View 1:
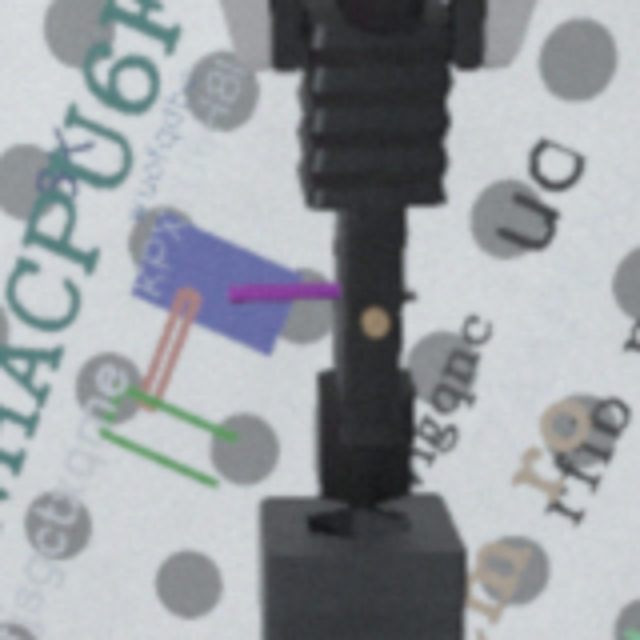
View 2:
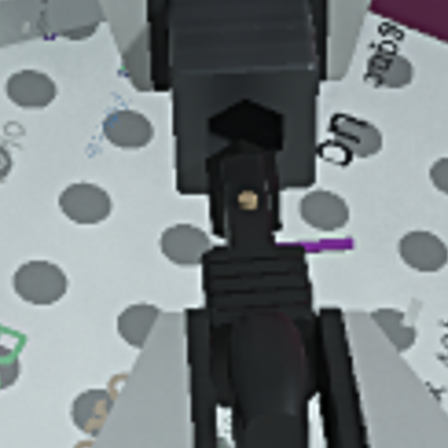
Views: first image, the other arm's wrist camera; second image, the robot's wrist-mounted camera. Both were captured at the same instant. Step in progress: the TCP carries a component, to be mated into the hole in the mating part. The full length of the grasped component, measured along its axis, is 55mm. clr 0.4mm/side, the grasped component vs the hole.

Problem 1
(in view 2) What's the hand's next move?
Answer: Swing the component's tail end 10.9° farther from the camera, pivoting on its tip. Move the component 1 mm right and 4 mm closer to the camera. Then guide it straight in.
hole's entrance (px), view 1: [358, 522]
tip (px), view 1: [363, 485]
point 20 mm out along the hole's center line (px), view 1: [360, 281]
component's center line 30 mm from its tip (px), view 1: [371, 129]
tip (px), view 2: [240, 172]
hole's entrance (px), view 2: [245, 134]
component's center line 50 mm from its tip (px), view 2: [271, 432]
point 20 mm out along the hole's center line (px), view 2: [256, 251]
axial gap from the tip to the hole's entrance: 2 mm
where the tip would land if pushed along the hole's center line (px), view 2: [239, 160]
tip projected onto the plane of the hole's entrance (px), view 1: [362, 509]
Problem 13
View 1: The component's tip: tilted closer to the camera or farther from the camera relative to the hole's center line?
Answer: farther
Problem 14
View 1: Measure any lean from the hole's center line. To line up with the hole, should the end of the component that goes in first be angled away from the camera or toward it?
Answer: toward
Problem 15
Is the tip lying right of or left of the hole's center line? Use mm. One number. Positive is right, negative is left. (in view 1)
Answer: 0
